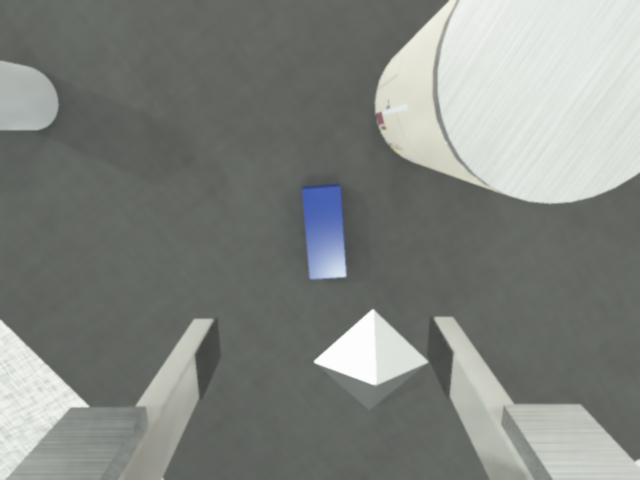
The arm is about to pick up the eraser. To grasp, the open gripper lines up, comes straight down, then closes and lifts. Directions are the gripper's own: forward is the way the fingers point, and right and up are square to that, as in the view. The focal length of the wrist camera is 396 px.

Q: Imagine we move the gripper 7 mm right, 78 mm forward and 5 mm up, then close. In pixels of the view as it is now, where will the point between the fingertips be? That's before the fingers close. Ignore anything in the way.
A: [334, 261]

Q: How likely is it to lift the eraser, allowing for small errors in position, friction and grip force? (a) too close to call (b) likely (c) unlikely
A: a

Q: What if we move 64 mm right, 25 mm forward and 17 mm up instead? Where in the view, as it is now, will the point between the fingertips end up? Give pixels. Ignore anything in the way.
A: [466, 272]

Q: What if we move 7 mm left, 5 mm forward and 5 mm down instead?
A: [305, 340]

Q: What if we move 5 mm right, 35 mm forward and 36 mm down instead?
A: [334, 364]
